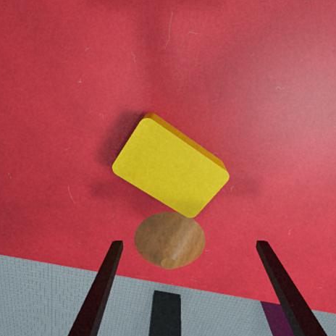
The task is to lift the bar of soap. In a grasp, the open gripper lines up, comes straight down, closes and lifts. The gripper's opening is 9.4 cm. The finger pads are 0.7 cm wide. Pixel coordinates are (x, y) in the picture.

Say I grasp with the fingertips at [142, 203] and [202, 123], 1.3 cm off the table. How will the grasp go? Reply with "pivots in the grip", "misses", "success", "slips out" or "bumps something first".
success
